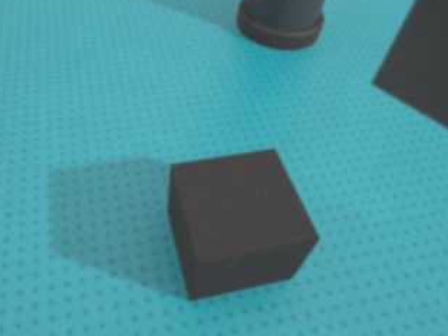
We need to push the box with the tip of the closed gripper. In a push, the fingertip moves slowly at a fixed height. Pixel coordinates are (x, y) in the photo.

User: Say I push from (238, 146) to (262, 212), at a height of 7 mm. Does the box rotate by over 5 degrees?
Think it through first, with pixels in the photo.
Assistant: In the photo, it goes mostly down.
The center of mass is at (233, 223). Projected to the push's height, it's at (227, 238).
The push's line passes right of the center of mass.
Pushing down, right of the center of mass, turns it clockwise.
Answer: Yes.
